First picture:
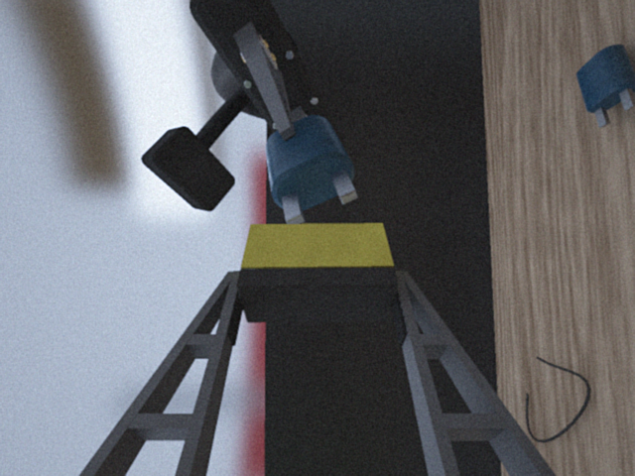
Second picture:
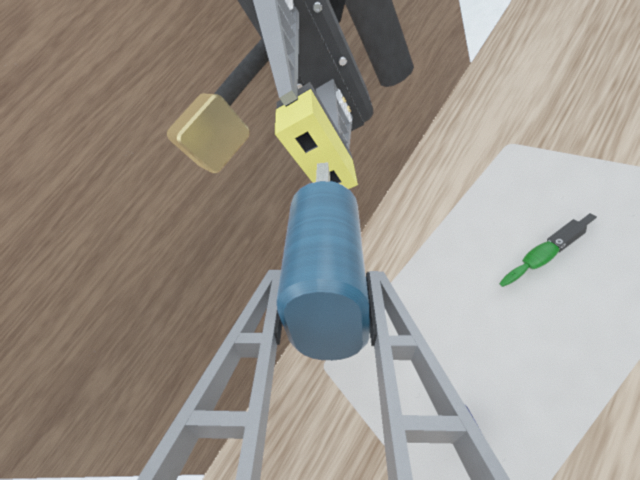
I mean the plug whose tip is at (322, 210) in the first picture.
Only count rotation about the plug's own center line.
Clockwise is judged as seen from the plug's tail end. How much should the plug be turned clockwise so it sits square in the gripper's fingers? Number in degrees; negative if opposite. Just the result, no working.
+7
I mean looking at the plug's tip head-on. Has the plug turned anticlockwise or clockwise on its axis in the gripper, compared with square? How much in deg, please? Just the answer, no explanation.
clockwise, 7°
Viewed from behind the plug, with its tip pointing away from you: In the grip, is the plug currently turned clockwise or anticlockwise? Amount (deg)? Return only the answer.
anticlockwise, 7°
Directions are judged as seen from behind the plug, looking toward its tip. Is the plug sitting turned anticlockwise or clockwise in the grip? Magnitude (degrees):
anticlockwise, 7°
